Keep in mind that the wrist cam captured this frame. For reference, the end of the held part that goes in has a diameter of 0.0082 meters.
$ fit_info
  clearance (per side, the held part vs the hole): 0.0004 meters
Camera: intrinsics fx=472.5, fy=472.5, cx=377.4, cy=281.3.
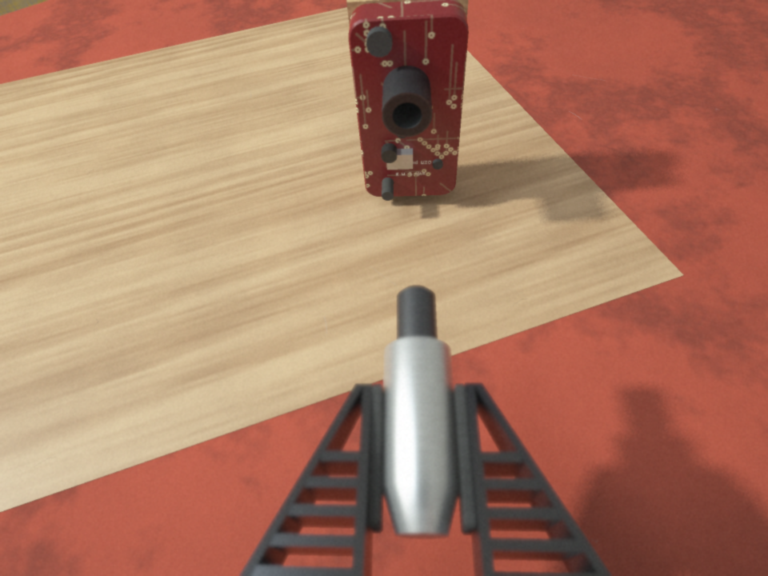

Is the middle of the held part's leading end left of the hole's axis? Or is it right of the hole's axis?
right
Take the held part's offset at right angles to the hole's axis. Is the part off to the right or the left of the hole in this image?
The right
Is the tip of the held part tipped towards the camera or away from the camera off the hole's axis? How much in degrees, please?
towards, 3 degrees
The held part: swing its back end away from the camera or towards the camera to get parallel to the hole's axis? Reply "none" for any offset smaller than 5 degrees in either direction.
none
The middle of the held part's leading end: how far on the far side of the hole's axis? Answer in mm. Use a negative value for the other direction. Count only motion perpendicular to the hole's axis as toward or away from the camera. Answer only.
-1.0
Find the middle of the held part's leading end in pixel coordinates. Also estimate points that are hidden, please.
(415, 292)
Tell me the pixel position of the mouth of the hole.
(407, 115)
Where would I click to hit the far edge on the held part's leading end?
(416, 299)
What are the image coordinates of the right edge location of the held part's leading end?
(429, 292)
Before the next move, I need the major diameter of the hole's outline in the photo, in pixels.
30 px
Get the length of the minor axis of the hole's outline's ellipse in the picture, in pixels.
26 px
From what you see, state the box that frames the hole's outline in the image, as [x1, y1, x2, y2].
[392, 102, 421, 128]
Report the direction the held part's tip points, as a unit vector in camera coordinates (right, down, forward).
[0.02, -0.83, 0.56]
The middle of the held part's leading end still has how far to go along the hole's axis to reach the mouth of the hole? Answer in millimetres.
66.5 mm
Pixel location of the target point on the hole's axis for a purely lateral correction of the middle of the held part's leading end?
(410, 295)
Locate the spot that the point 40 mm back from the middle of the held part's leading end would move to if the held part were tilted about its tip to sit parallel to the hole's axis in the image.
(421, 490)
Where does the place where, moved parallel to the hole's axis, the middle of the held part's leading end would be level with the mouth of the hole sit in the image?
(411, 112)
